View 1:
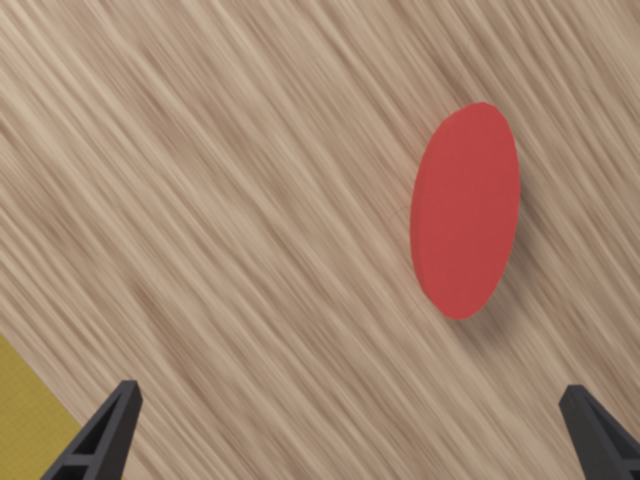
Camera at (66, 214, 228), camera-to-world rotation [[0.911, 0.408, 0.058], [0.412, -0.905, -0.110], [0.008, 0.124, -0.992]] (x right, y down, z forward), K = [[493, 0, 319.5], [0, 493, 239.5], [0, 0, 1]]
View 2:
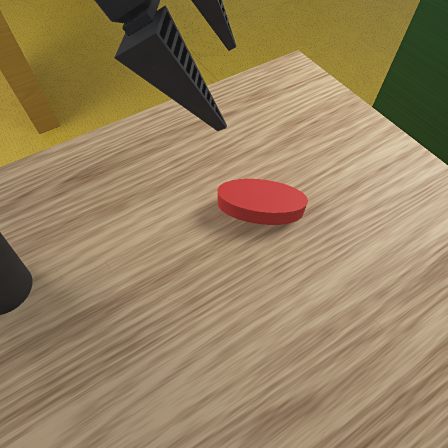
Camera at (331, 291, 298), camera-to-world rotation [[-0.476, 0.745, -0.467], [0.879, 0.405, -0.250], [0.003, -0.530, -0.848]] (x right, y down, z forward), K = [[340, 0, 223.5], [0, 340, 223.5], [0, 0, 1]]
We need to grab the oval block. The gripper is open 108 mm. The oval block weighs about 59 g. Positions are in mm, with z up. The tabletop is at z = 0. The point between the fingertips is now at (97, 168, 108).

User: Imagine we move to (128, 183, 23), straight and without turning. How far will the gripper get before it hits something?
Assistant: All the way
